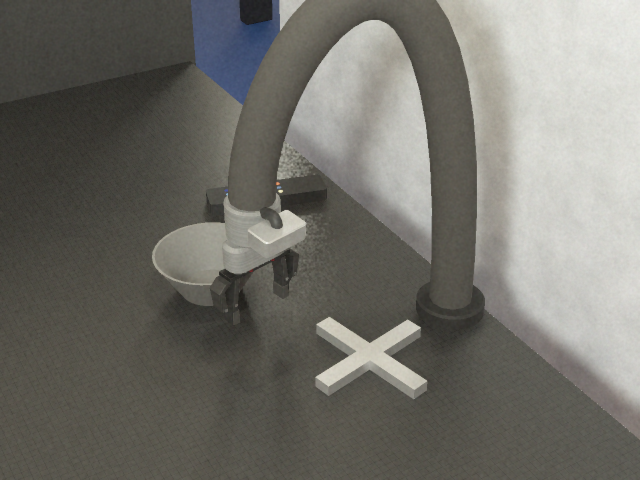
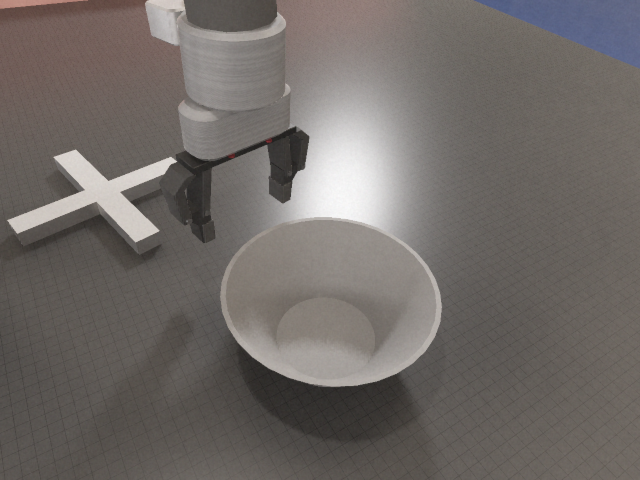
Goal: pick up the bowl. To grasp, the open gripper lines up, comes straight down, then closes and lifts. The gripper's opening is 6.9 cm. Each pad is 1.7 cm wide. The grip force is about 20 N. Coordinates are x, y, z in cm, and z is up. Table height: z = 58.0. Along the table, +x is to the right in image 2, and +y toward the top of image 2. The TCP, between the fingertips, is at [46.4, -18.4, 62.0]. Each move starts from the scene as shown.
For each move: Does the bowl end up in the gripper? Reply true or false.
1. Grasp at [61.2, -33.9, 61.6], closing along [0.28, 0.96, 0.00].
false
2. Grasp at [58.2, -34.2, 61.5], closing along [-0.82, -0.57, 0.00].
false
